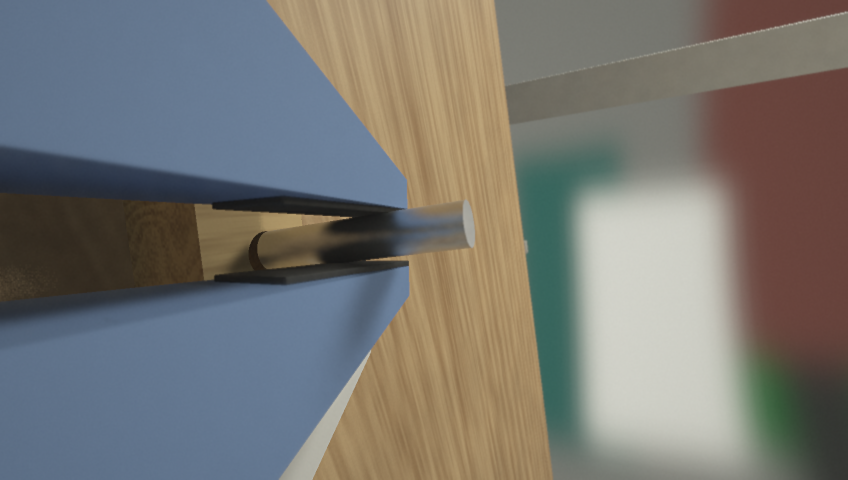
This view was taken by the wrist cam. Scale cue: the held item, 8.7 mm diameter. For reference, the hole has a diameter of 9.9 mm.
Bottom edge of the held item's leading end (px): (274, 270)

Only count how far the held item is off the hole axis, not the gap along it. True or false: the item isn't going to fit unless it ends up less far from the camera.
False
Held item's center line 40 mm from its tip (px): (450, 226)
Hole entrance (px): (267, 253)
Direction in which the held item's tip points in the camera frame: [-0.94, 0.12, 0.33]

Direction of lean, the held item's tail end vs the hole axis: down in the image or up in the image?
Up

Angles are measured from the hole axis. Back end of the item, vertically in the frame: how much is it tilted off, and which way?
4°, up
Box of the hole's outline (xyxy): [248, 231, 284, 276]
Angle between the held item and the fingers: 98°
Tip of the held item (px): (272, 250)
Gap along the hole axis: 2.3 mm
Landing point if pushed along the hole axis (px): (264, 251)

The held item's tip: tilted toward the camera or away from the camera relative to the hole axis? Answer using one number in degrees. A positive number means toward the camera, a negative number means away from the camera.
6

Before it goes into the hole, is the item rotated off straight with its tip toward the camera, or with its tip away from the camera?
It's rotated with its tip toward the camera.
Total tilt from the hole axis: 7°
